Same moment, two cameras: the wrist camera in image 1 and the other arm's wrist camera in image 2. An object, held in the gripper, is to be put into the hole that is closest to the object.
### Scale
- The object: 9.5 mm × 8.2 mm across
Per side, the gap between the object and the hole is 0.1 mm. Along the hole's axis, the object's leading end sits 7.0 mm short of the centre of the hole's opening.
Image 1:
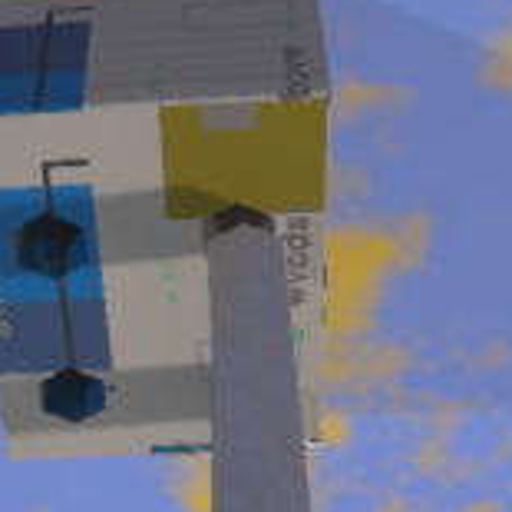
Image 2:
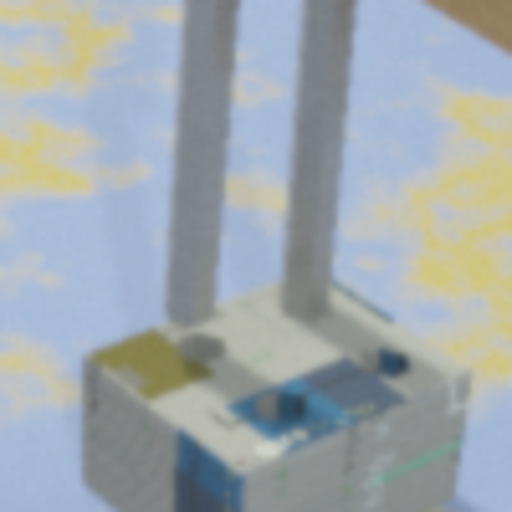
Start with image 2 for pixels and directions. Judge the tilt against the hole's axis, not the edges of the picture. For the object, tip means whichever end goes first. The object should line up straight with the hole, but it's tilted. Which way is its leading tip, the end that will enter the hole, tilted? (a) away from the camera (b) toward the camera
b
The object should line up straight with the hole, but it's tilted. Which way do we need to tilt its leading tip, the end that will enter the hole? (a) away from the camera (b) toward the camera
a
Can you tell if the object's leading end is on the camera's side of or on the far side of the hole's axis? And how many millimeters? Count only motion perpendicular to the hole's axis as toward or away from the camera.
camera's side, 1 mm
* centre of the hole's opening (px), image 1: [238, 237]
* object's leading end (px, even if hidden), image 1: [244, 254]
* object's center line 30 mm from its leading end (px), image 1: [259, 455]
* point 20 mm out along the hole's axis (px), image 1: [243, 350]
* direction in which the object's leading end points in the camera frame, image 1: [0.01, -0.75, 0.67]
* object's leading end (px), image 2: [188, 315]
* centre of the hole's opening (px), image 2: [201, 347]
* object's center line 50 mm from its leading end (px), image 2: [208, 39]
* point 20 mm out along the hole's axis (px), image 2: [206, 246]
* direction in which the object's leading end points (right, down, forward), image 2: [-0.08, 0.79, 0.61]
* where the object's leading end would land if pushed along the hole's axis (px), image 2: [186, 350]
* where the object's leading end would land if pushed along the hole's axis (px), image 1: [242, 217]
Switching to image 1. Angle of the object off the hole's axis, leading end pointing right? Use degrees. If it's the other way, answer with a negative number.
-1
